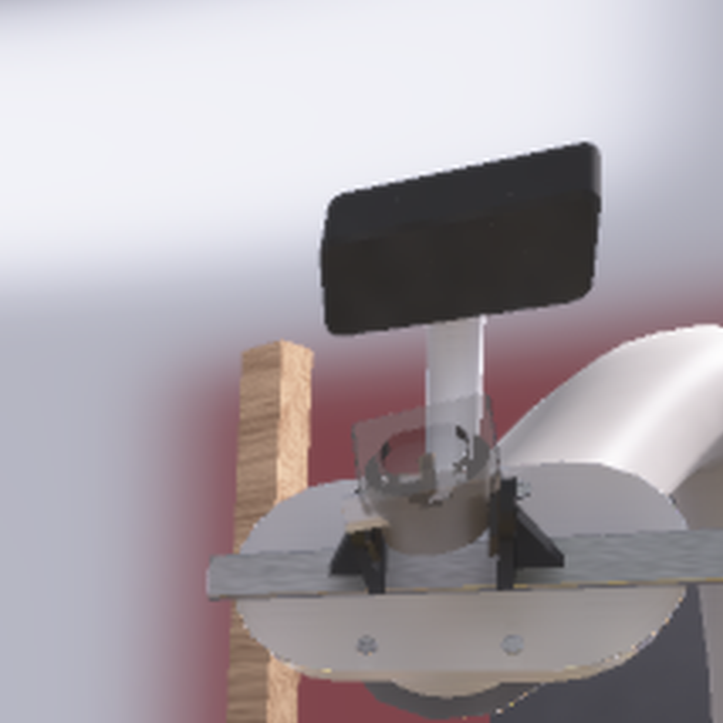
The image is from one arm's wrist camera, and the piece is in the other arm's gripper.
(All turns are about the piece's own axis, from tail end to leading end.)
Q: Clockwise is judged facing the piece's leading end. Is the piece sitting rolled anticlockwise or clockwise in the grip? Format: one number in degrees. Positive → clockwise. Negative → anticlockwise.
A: -8
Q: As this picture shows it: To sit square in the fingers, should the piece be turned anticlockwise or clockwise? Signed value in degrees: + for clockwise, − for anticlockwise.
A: 8
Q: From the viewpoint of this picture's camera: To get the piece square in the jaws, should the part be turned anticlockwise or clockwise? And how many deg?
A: clockwise, 8°
